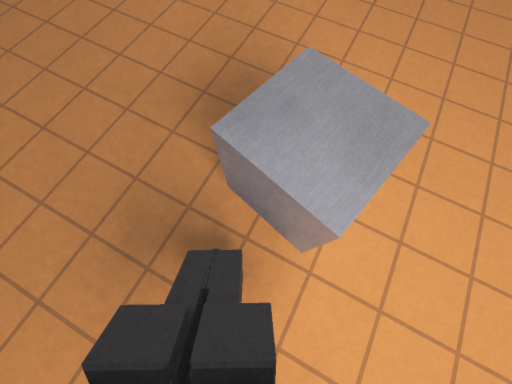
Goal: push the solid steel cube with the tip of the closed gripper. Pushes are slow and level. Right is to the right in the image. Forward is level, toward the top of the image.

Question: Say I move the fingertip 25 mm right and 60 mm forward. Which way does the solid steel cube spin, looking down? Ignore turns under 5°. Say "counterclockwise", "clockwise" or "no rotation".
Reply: clockwise

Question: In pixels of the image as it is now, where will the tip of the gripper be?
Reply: (265, 157)

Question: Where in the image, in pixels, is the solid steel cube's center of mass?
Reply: (304, 162)

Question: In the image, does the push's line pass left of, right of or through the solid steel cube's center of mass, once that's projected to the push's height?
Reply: Left of it

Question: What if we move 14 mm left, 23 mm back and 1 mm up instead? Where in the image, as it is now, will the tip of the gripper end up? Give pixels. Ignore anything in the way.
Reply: (183, 313)
